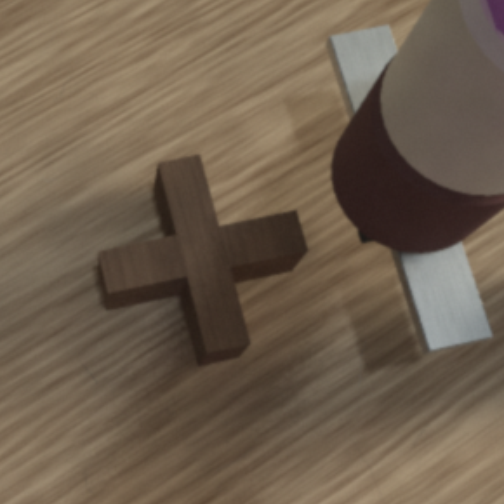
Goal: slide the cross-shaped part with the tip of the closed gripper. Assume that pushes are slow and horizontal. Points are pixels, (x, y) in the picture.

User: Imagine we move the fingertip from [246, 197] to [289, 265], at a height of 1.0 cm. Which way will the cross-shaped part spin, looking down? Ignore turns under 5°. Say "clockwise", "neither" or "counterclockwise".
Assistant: clockwise
